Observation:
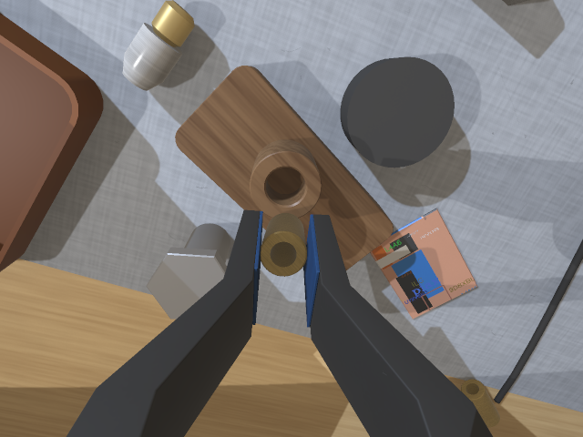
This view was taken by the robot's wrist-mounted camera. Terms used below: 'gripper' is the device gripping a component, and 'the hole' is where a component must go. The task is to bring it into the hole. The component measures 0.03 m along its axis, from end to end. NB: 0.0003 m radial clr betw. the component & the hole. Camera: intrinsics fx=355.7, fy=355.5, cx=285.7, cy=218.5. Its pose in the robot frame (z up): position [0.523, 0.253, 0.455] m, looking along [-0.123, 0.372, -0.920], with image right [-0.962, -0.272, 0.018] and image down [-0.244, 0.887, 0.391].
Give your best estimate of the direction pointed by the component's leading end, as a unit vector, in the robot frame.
[-0.09, 0.18, -0.98]

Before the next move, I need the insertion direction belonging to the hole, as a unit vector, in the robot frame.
[0.00, 0.00, -1.00]

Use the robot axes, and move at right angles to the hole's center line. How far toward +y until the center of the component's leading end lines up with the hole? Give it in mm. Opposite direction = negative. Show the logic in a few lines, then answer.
Move to the right ≈ 0.9 mm, along [-0.95, -0.31, 0.00]
Move away from the viewer ≈ -16.7 mm, along [-0.31, 0.95, 0.00]
y: 0.9 × -0.31 + -16.7 × 0.95 = -16.1 mm
Answer: -16.1

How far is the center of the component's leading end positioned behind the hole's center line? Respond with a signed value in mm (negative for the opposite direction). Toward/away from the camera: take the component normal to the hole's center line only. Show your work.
Leading end at (285, 231), hole at (285, 187)
Gap along the axis ≈ 3.6 mm
Pushed straight in, it lands at (285, 227)
Its miss has a component of 40.1 px away from the viewer
Scale that way ≈ 2.4 px/mm
Offset = 40.1 / 2.4 = 16.7 mm
Answer: 16.7

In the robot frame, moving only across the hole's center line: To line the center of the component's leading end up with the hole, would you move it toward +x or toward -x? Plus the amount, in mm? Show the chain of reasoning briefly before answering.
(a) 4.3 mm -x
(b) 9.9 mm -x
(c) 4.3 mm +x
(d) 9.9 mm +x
Move to the right ≈ 0.9 mm, along [-0.95, -0.31, 0.00]
Move away from the viewer ≈ -16.7 mm, along [-0.31, 0.95, 0.00]
x: 0.9 × -0.95 + -16.7 × -0.31 = 4.3 mm
Answer: c

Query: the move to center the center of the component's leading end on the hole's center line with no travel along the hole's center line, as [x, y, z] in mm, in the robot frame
[4.3, -16.2, 0.0]

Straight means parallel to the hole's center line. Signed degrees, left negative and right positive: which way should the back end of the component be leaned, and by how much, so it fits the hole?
+2°

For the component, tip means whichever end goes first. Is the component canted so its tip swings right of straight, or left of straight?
Right

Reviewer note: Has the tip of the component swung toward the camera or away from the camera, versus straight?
The tip has swung 12° away from the camera.

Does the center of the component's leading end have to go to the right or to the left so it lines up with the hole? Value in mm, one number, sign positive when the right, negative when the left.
0.9

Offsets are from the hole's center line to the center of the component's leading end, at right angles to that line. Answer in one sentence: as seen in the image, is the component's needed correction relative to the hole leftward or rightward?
Its needed correction is rightward.

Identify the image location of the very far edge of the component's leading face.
(286, 249)

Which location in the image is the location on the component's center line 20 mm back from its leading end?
(284, 245)

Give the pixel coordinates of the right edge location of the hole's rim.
(305, 186)

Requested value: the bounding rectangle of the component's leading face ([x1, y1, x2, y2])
[266, 213, 303, 249]

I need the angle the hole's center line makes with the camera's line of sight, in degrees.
18

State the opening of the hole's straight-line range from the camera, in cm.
13.6 cm

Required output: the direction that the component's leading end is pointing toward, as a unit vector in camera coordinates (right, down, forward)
[0.02, -0.20, 0.98]

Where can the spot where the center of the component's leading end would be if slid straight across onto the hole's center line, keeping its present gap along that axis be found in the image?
(285, 190)
